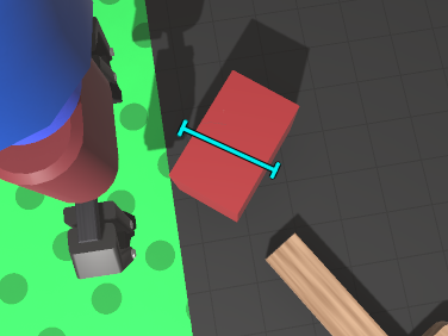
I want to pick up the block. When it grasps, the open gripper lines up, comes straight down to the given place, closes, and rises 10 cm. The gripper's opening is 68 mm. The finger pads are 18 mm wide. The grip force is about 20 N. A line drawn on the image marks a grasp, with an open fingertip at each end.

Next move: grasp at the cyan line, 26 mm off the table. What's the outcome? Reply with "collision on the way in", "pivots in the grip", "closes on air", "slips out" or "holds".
holds
